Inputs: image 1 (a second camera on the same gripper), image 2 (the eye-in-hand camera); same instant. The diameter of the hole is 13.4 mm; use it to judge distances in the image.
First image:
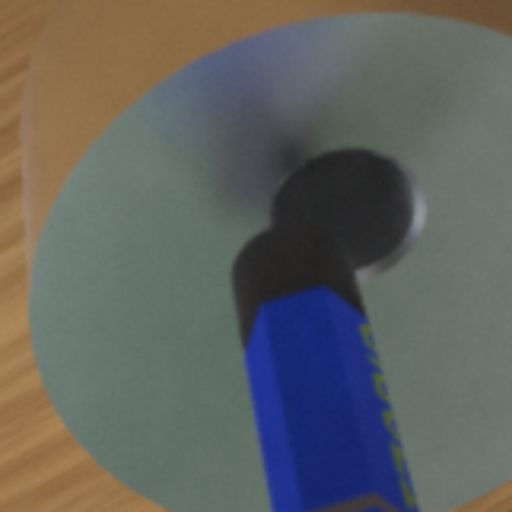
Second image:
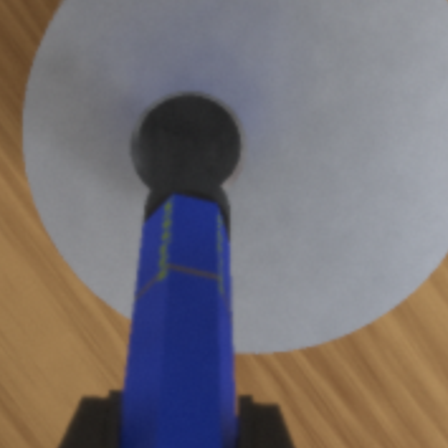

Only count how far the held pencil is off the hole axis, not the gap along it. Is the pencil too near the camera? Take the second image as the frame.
No

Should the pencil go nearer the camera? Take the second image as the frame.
Yes
